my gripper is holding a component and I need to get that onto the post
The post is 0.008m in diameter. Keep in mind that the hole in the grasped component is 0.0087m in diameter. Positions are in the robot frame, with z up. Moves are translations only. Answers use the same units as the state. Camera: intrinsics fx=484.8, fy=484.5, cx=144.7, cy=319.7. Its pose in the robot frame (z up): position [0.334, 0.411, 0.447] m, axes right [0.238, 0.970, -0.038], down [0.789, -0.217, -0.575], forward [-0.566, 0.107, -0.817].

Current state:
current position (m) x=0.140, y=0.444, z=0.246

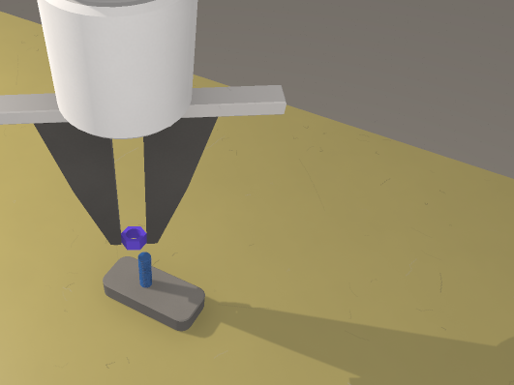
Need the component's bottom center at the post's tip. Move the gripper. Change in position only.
x=0.004, y=0.005, z=-0.009

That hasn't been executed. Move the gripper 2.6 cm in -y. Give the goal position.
x=0.140, y=0.418, z=0.246
